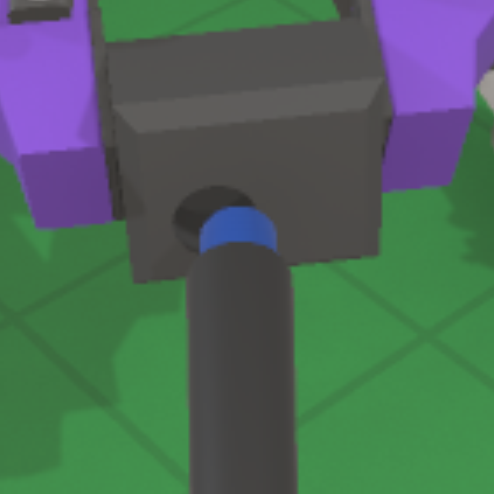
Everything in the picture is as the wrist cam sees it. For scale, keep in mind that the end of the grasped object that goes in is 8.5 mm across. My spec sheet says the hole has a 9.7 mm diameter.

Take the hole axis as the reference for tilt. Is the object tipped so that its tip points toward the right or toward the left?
Its tip points toward the right.
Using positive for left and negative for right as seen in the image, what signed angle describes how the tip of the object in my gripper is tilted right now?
-6°
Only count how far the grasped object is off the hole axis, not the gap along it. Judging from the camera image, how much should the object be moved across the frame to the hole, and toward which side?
2 mm toward the left
